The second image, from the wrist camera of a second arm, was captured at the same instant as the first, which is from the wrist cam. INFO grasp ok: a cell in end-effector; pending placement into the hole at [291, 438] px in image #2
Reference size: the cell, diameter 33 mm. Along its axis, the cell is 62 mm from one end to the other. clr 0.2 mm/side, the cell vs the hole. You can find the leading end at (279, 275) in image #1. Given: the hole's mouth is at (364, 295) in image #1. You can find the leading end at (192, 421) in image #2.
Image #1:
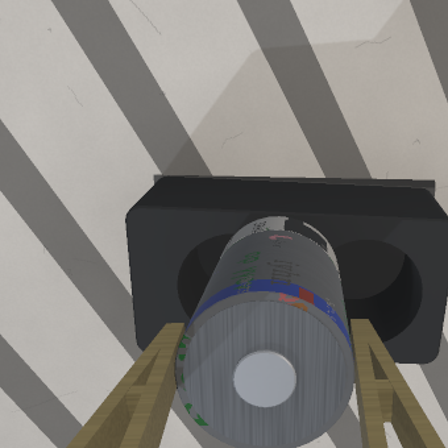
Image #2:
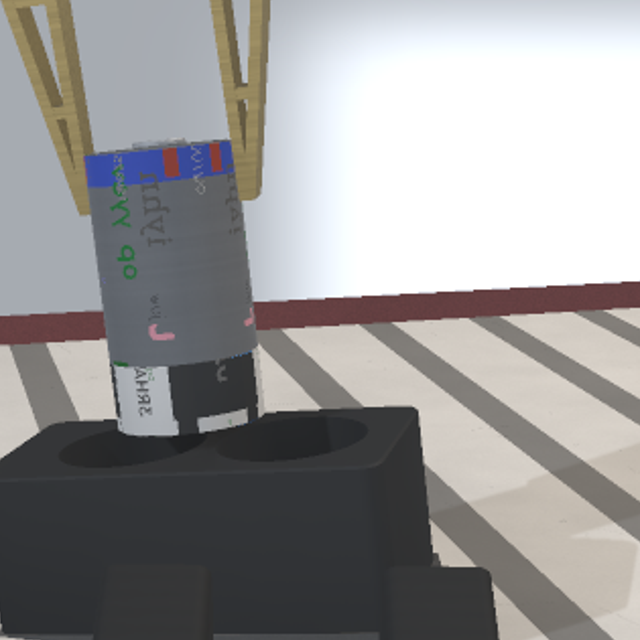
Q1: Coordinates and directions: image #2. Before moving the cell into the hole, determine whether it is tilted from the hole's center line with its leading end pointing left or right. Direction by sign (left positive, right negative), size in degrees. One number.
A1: 1

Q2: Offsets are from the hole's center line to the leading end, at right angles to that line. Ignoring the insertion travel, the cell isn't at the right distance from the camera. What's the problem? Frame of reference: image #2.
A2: It's too far from the camera.

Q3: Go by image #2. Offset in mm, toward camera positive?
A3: -14.1 mm

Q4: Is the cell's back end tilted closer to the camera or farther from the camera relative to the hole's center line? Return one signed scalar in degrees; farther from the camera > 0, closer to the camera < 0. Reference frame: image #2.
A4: 4

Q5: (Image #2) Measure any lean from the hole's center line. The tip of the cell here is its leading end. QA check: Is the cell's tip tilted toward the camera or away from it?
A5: The tip is tilted 4° toward the camera.
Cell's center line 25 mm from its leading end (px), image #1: (274, 307)
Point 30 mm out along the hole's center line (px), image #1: (375, 344)
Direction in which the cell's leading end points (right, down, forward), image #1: [-0.01, -0.37, 0.93]
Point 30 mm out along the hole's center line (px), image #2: (274, 302)
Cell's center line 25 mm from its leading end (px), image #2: (178, 310)
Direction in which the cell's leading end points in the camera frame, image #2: [0.10, 0.98, 0.19]
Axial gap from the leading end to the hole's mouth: 3.1 mm
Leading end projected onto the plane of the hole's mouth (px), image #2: (193, 434)
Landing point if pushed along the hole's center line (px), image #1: (279, 270)

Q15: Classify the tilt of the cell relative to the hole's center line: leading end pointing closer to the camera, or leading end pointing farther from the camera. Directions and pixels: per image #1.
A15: Farther

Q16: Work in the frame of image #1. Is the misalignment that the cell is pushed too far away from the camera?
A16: No
